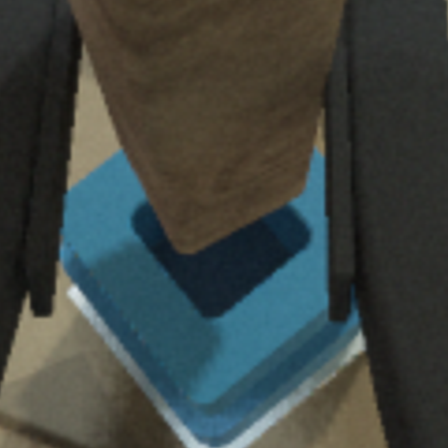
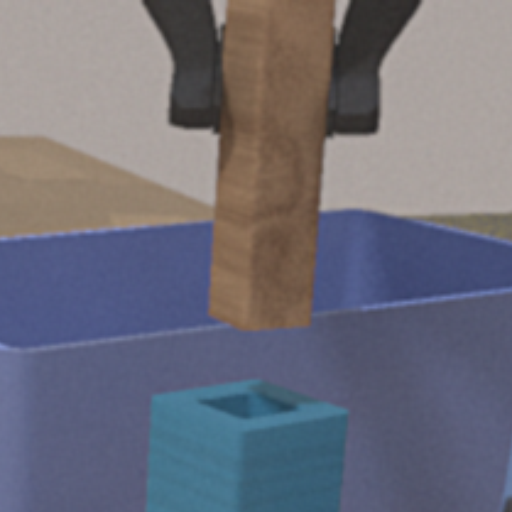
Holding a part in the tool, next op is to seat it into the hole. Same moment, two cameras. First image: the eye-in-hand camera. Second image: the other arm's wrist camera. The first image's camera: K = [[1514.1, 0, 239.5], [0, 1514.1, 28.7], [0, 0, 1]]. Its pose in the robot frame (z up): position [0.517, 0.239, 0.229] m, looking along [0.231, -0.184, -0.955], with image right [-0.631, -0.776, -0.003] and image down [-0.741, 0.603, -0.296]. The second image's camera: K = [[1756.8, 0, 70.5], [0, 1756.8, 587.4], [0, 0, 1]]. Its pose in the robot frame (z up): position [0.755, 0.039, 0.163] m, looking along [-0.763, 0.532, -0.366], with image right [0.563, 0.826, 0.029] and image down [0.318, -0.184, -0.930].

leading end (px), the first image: [211, 160]
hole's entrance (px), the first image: [220, 228]
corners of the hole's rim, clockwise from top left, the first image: [123, 218], [230, 133], [316, 238], [209, 326]
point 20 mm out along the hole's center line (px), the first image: [216, 187]
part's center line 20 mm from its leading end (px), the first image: [206, 104]
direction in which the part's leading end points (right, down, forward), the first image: [0.00, 0.29, 0.96]
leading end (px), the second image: [259, 319]
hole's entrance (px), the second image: [249, 404]
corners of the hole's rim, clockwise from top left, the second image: [193, 399], [254, 390], [305, 408], [244, 419]
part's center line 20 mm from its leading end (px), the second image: [267, 195]
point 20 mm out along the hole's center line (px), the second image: [257, 285]
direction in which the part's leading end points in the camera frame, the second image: [-0.03, 0.93, 0.36]
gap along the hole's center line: 15 mm
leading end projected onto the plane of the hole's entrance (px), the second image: [252, 409]
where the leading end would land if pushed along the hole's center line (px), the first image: [214, 193]
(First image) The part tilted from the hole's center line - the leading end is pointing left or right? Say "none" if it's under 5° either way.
none
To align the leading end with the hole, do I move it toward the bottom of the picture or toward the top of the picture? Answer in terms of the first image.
down
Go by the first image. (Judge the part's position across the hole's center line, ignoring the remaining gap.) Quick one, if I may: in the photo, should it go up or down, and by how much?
Down, 3 mm
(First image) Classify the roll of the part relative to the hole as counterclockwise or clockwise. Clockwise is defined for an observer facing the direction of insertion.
clockwise
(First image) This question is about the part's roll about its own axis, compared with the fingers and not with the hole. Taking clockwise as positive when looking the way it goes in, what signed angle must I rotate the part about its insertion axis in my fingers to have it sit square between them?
29°
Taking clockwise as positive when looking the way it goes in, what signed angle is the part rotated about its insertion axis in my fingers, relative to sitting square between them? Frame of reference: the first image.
-29°
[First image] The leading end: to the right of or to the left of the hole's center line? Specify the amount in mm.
1 mm left
